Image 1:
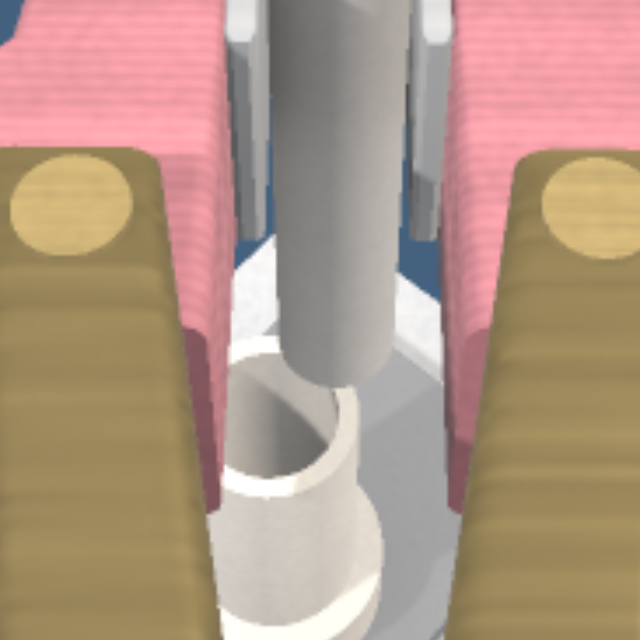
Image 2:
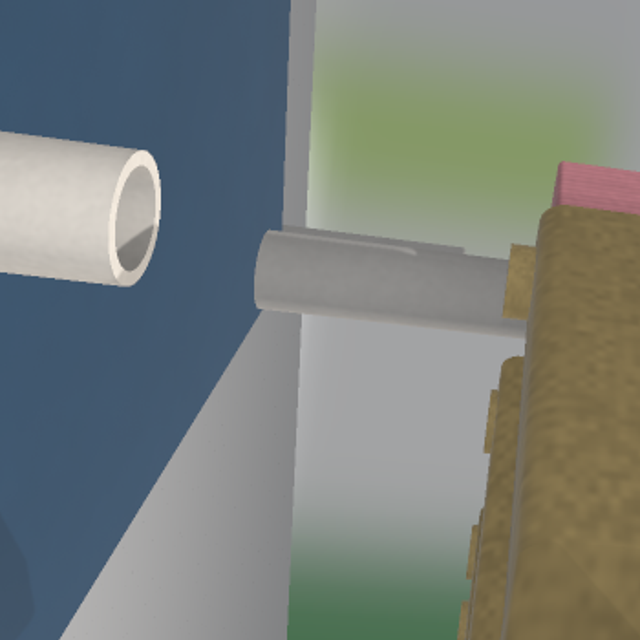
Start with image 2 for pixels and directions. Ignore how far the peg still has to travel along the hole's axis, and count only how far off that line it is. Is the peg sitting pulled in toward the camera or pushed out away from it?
Pushed out away from the camera, 3.0 mm.
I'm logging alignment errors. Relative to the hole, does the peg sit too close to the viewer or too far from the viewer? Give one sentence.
It sits too far from the viewer.
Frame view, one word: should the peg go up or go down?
up
